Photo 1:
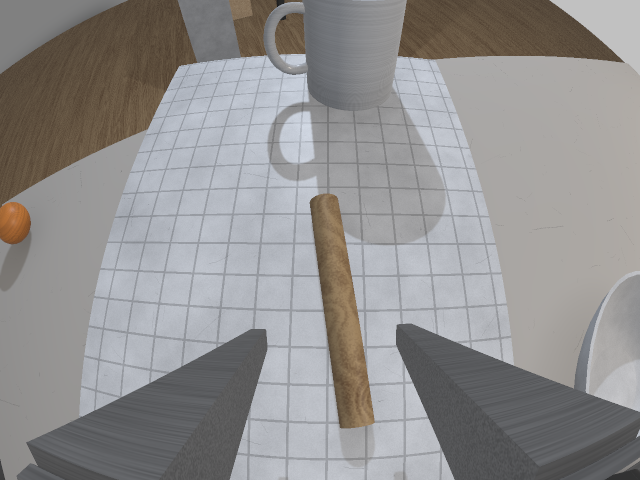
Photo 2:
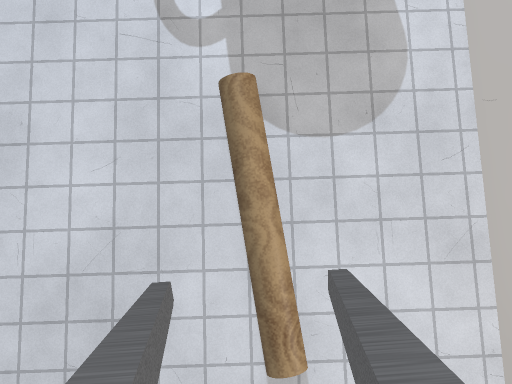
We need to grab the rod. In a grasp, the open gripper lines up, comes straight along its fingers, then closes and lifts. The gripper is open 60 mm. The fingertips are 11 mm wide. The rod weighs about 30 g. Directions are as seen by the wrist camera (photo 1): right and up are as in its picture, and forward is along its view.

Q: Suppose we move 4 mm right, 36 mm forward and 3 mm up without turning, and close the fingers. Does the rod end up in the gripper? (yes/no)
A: no
